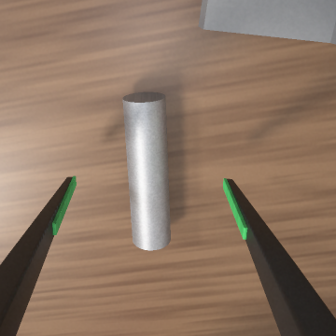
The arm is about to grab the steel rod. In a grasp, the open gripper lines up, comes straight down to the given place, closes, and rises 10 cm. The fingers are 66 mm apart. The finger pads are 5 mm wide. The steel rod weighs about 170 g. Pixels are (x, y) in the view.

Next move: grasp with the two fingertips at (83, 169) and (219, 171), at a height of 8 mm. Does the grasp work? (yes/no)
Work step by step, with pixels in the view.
Way in: clear.
The fingers overlap it by 12 mm from their tips.
Width at the pads: 19 mm
Once gripped, the pads press on it head-on.
Weight: about 170 g
Center of mass: (148, 171), 1 mm horizontally from the middle of where it's gripped
The pads can hold that.
Answer: yes
